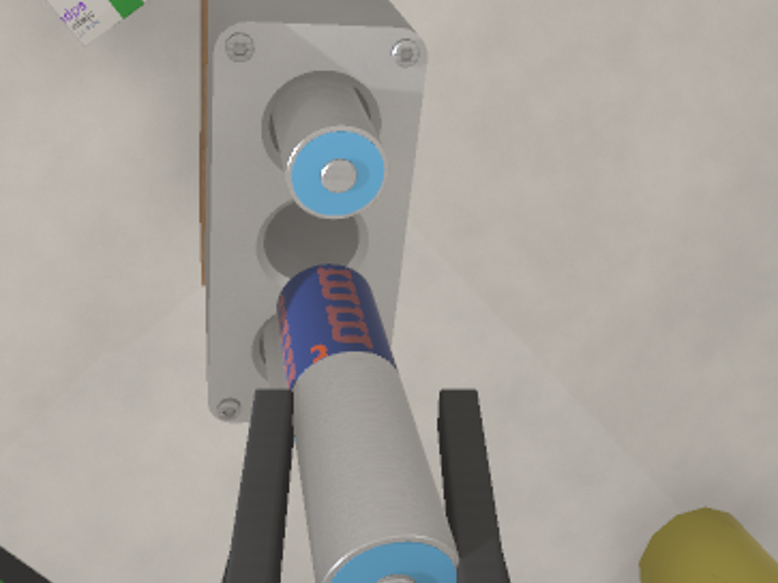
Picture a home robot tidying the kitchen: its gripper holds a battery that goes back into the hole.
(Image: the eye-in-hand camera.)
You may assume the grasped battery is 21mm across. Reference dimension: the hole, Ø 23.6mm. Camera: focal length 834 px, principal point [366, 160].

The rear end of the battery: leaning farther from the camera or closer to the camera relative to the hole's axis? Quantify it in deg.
0°

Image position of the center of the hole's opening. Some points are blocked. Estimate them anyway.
[313, 244]

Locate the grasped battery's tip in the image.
[325, 304]

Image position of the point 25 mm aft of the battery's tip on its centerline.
[342, 380]

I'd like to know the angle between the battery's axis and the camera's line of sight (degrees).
36

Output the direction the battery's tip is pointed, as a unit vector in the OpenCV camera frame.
[-0.18, -0.42, 0.89]

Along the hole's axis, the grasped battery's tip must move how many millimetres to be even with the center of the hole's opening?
25.1 mm

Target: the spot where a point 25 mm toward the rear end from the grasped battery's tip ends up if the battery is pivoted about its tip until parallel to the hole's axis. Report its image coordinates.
[343, 380]

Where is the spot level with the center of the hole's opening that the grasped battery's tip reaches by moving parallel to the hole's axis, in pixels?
[310, 245]
